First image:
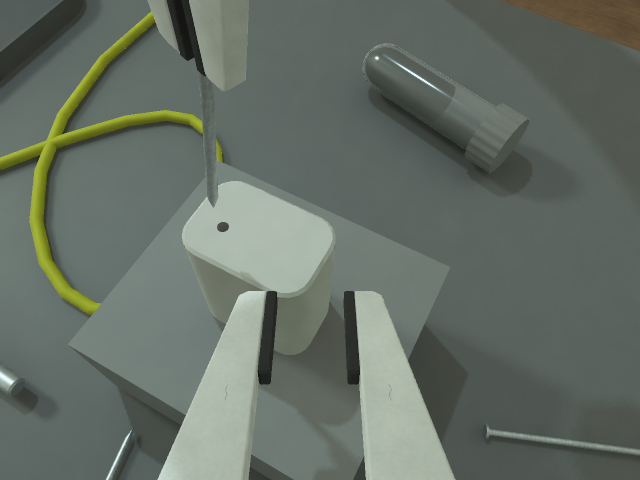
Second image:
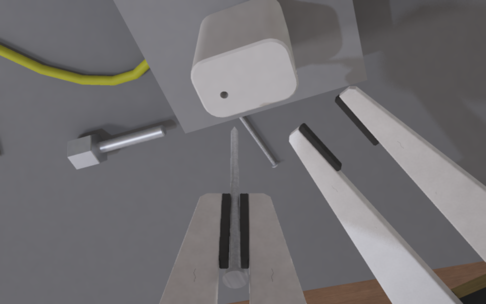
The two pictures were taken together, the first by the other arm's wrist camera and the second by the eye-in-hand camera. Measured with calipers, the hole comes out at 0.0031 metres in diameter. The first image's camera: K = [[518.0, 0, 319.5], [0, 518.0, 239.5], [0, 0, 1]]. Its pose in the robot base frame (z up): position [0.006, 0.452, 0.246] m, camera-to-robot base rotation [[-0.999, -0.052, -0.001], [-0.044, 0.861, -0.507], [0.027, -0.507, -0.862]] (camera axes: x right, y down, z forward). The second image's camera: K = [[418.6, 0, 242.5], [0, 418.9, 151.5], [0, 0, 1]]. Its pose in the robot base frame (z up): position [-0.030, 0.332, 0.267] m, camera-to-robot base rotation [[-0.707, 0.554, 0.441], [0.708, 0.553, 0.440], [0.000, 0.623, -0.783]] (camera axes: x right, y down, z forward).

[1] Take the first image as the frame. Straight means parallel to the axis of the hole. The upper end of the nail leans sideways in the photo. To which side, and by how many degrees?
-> Right, 7°

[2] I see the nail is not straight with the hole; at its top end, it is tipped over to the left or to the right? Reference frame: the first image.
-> It is tipped to the right.

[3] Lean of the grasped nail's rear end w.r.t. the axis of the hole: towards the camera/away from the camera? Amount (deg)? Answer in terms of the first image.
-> away, 2°

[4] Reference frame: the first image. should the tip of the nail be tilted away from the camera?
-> yes

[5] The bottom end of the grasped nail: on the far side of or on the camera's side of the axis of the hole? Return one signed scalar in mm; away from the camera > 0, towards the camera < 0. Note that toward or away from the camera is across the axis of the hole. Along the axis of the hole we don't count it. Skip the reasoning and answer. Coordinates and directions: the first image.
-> -4.9

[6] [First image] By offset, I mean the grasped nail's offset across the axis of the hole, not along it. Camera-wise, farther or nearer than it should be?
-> Nearer
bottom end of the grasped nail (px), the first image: (213, 206)
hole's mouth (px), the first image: (222, 226)
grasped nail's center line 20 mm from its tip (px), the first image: (209, 142)
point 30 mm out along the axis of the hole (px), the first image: (203, 149)
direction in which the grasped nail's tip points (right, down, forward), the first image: [-0.13, 0.56, 0.82]
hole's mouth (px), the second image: (224, 94)
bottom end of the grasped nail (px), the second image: (234, 127)
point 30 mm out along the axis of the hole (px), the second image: (220, 144)
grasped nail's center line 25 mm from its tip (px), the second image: (234, 167)
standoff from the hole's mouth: 16.4 mm
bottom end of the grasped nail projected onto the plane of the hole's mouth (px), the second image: (235, 101)
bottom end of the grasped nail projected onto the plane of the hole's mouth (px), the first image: (223, 243)

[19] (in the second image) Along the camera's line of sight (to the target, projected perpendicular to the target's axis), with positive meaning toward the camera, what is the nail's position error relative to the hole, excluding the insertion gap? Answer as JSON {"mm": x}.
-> {"mm": -2.7}

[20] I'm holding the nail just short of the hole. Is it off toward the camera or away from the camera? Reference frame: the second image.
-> It's off away from the camera.
